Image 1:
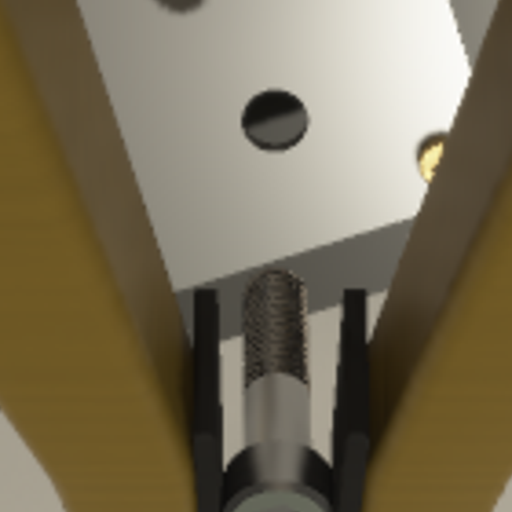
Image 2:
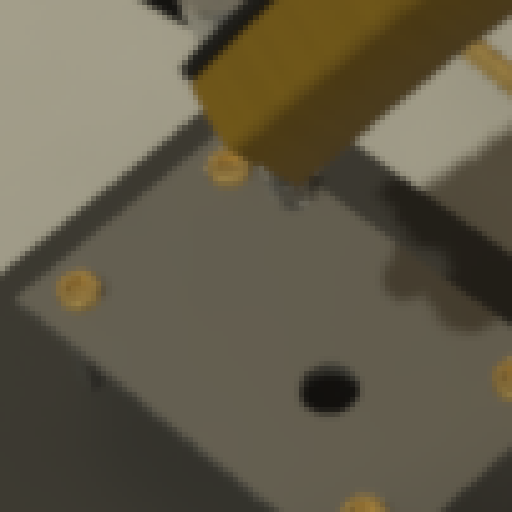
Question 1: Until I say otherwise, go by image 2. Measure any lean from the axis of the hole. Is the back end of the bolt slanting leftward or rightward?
It slants leftward.

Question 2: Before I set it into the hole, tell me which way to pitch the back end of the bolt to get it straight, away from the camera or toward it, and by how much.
Away from the camera by 2°

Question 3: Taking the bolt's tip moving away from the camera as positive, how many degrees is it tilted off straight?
2°
